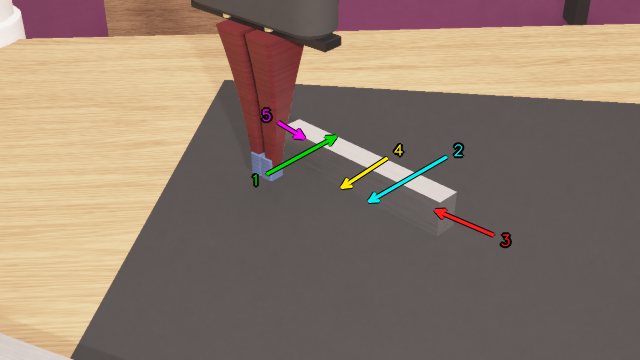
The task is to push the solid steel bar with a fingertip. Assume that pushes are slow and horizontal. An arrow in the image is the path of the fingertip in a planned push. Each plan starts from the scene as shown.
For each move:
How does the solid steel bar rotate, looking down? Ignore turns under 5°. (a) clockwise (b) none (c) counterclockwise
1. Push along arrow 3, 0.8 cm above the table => b
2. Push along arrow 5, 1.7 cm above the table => b
